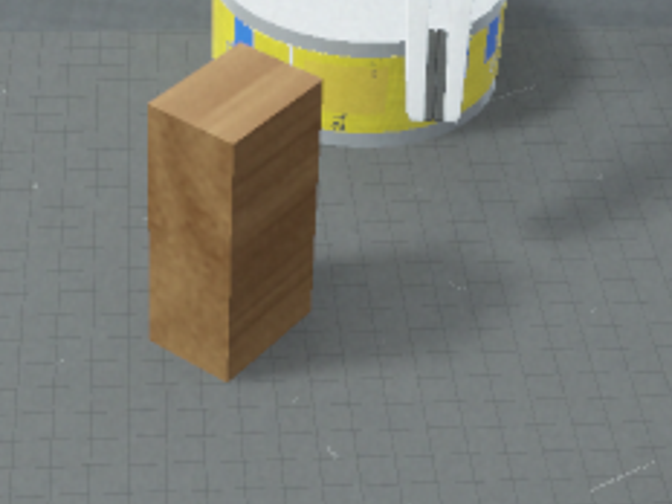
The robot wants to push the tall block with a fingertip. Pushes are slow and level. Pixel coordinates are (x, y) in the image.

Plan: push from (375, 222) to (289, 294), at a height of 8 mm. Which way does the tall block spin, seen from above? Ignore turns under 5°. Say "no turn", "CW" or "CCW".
CW
